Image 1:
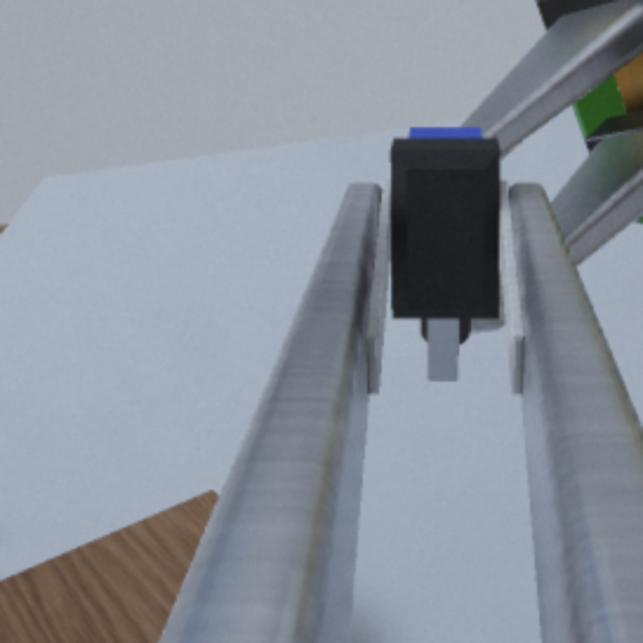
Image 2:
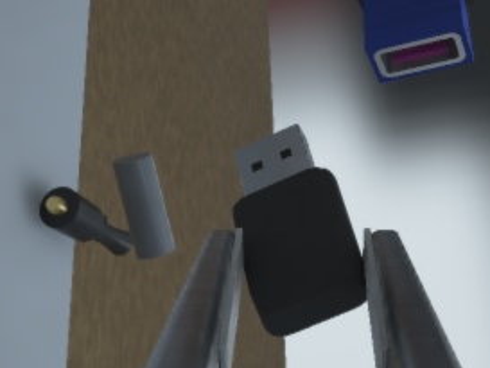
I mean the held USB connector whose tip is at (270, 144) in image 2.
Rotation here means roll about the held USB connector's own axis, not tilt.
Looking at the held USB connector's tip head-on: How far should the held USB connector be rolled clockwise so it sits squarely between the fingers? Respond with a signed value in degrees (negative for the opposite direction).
-21.6
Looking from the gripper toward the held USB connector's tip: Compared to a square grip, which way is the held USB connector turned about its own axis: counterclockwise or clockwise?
counterclockwise
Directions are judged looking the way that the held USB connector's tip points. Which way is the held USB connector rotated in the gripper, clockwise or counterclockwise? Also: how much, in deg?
counterclockwise, 21.6°
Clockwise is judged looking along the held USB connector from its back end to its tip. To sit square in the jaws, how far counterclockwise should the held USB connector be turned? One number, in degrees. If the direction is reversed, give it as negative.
-21.6
